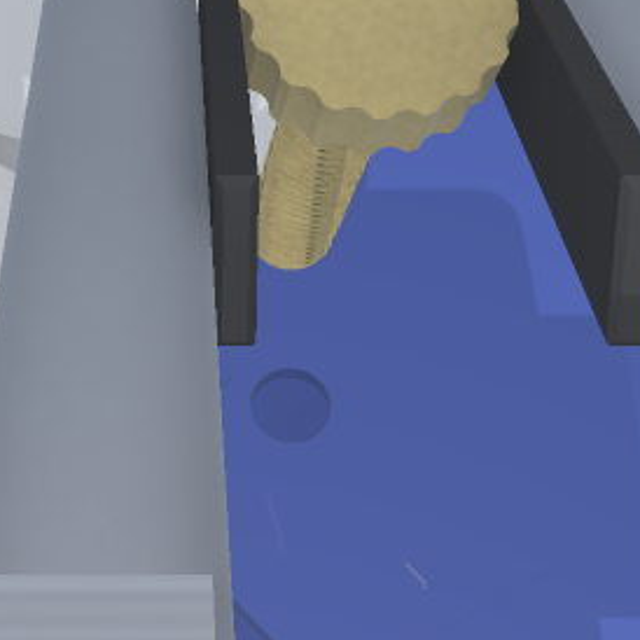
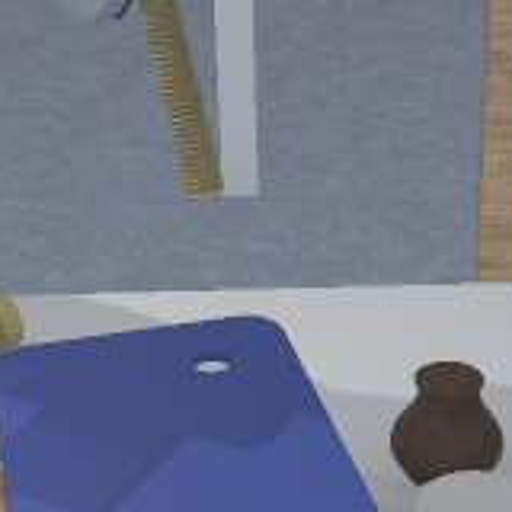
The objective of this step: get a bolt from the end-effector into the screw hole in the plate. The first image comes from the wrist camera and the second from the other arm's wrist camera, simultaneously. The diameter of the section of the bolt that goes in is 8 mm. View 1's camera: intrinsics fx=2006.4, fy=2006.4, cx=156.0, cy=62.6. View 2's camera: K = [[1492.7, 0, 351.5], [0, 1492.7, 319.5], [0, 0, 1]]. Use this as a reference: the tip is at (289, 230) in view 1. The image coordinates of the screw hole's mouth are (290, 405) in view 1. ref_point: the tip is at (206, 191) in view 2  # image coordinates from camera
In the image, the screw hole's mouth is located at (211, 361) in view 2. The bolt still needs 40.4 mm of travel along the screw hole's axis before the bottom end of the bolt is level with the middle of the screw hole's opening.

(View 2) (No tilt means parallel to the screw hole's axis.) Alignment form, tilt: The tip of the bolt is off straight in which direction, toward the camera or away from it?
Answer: The tip is off straight by 3° toward the camera.

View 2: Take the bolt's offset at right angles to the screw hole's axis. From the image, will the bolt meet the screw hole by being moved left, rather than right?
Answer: Yes

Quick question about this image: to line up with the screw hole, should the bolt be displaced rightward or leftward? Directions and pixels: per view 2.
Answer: It should be displaced leftward.

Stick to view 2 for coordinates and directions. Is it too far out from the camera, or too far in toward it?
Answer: Too far out from the camera, 2.4 mm.

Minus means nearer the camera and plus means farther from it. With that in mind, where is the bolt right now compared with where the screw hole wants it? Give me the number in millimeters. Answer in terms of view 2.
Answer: +2.4 mm
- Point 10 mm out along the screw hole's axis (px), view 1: (296, 365)
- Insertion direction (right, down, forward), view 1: [0.00, 0.55, 0.84]
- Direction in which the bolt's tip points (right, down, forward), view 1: [-0.06, 0.39, 0.92]
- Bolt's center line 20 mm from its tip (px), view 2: (183, 102)
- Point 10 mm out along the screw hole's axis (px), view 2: (209, 322)
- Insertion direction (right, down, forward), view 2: [0.00, 0.87, 0.49]
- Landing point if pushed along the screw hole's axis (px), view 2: (214, 356)
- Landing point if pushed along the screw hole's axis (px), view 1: (268, 411)

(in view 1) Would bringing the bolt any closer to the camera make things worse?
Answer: Yes

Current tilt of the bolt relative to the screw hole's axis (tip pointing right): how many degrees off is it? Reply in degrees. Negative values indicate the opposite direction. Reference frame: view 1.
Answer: -5
